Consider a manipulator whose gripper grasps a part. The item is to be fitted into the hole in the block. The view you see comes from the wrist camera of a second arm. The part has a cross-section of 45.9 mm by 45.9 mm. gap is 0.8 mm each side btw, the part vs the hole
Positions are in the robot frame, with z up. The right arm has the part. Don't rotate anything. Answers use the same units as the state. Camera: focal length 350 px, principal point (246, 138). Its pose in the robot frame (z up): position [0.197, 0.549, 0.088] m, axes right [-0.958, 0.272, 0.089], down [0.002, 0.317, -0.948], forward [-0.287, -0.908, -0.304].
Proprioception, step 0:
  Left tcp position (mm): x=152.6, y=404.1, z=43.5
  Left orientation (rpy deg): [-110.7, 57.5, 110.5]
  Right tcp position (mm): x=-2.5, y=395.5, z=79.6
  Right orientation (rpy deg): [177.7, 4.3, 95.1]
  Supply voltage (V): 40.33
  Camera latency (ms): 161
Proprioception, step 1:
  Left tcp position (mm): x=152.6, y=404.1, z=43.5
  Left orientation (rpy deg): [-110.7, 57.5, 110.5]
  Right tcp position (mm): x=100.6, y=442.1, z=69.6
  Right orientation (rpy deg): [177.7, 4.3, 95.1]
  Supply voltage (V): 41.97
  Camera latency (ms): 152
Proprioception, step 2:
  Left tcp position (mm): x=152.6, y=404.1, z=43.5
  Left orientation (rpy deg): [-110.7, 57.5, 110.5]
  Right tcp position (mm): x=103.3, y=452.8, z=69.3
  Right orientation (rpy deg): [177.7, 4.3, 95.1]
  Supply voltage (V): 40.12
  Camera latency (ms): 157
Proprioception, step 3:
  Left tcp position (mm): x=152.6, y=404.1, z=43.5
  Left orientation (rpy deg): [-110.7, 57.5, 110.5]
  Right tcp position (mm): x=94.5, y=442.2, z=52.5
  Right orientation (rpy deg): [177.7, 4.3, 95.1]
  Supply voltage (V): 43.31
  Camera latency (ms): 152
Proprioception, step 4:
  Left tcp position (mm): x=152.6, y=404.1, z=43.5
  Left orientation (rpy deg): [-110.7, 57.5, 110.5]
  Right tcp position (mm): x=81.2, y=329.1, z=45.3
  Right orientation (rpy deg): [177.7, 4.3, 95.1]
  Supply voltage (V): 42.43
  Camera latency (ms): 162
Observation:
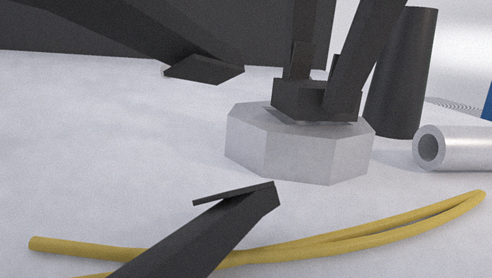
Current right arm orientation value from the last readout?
[177.7, 4.3, 95.1]
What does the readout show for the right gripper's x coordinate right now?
81.2 mm
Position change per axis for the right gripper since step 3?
x=-13.3, y=-113.1, z=-7.2
